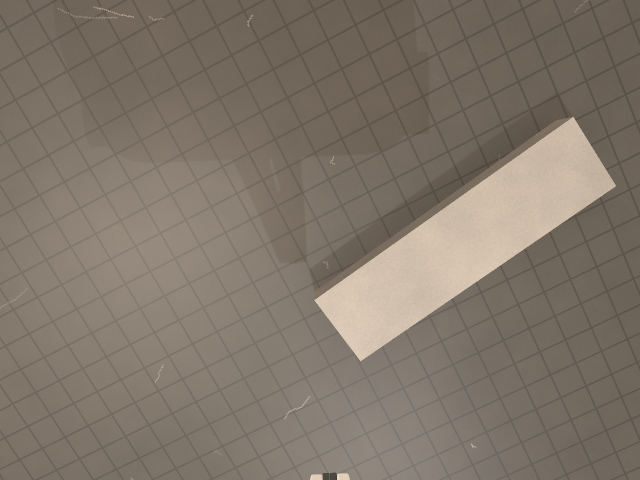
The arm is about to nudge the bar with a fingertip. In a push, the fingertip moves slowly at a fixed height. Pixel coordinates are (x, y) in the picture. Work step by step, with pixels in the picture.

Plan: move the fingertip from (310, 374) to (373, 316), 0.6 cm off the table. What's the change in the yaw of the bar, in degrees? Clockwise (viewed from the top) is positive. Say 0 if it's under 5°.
Center of mass: (457, 241)
The line of the push goes through the center of mass.
That leaves almost no lever to turn it.
Answer: 0
